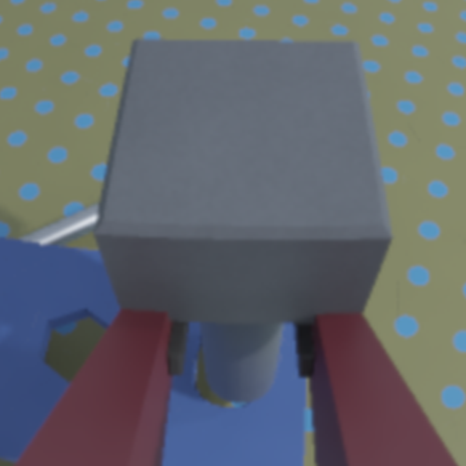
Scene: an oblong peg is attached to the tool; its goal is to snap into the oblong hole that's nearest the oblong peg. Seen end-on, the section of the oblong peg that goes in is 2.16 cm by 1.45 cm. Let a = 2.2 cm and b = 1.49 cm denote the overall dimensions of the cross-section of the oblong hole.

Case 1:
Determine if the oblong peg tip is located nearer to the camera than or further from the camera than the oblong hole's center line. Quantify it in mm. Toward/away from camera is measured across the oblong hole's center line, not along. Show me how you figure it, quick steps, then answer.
Tip at (240, 355), oblong hole at (229, 362)
Gap along the axis ≈ 9.0 mm
Pushed straight in, it lands at (239, 370)
Its miss has a component of 7.6 px nearer to the camera
Scale that way ≈ 4.02 px/mm
Offset = 7.6 / 4.02 = 1.9 mm
Final answer: Nearer, 1.9 mm
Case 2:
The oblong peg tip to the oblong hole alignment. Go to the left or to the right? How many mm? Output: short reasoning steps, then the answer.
Tip at (240, 355), oblong hole at (229, 362)
Gap along the axis ≈ 9.0 mm
Pushed straight in, it lands at (239, 370)
Its miss has a component of 10.5 px to the right
Scale that way ≈ 4.5 px/mm
Offset = 10.5 / 4.5 = 2.3 mm
Final answer: Left, 2.3 mm
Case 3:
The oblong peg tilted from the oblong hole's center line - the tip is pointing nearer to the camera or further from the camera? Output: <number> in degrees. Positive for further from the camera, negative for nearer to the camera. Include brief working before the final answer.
If it were straight, the oblong peg would be seen about 22° from end-on
It's seen about 21° from end-on
Its rear end leans 22 - 21 = 1° nearer to the camera, so its tip points further from the camera
Final answer: +1
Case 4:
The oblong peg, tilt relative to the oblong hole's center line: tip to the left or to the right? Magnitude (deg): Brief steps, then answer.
Tip at (240, 355)
50 mm back along its center line: (243, 234)
If it were straight, that would be at (252, 225)
The difference has a component of 8.6 px to the left
At about 6.93 px/mm, that's 8.6 / 6.93 = 1.2 mm
Its rear end leans asin(1.2 / 50) = 1° that way, so its tip points to the right
Final answer: Right, 1°
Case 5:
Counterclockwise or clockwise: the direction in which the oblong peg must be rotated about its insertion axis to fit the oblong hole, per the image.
clockwise
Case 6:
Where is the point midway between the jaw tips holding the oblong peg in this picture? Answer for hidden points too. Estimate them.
(242, 254)
